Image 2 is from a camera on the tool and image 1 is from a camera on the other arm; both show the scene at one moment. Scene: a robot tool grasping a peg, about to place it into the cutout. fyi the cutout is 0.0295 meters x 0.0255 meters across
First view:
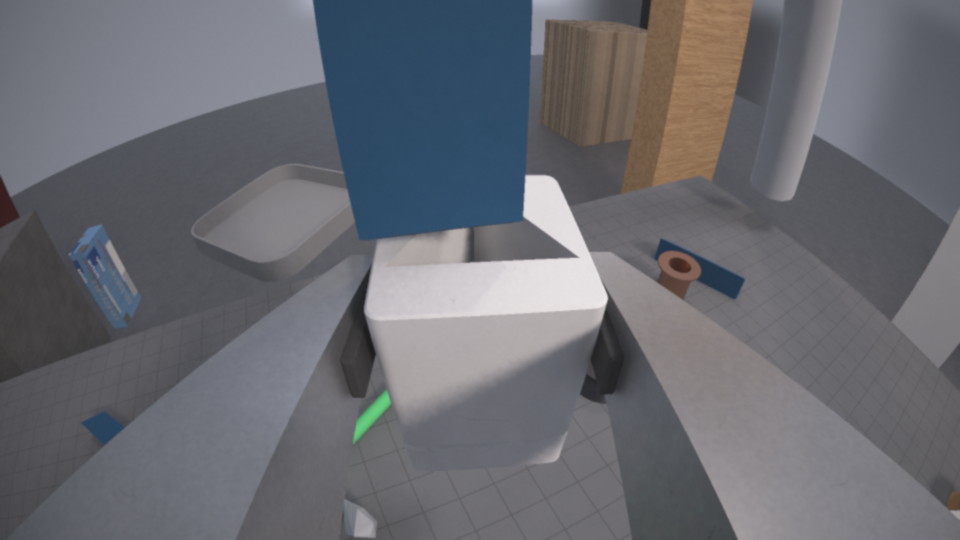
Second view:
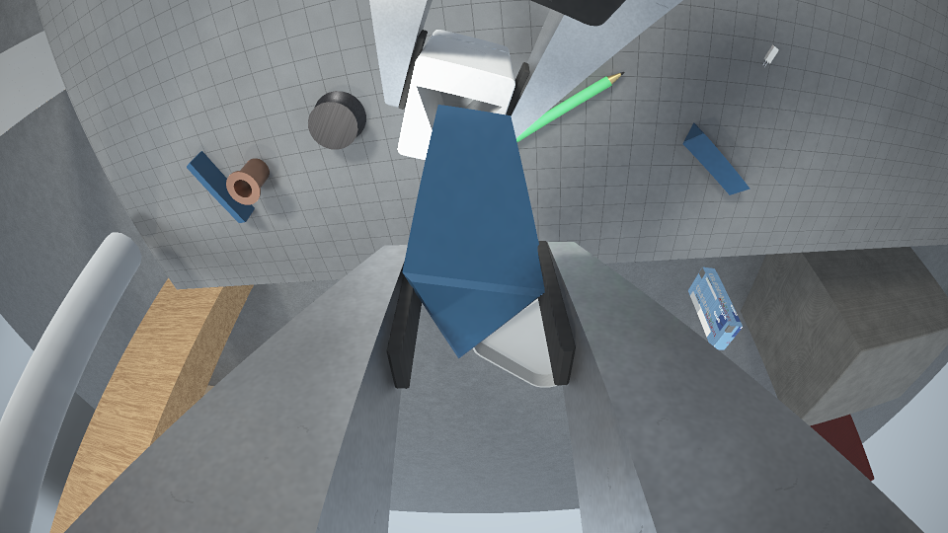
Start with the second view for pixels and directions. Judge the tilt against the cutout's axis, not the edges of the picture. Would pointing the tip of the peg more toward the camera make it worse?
No
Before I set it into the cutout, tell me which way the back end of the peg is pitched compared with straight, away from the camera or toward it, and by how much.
Toward the camera by 3°
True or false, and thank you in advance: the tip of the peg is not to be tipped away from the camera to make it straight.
True
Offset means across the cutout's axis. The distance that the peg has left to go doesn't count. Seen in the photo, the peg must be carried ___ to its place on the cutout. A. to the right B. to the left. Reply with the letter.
B
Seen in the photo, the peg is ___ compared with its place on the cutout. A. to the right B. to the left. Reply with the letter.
A
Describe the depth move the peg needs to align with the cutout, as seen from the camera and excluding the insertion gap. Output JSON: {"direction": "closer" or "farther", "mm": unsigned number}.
{"direction": "closer", "mm": 0.9}
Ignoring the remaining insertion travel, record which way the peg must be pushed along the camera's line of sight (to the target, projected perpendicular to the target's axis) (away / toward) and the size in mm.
Toward, 0.9 mm
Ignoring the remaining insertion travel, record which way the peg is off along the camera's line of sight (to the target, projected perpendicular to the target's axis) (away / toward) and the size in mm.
Away, 0.9 mm
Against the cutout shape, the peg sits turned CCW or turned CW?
CCW
